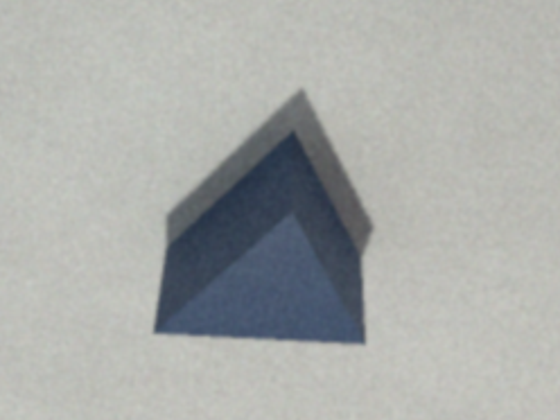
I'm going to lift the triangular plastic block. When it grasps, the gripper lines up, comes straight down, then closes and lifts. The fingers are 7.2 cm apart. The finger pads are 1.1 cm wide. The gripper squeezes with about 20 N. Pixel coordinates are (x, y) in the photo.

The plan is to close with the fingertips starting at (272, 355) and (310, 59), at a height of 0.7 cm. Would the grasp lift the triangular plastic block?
Yes.
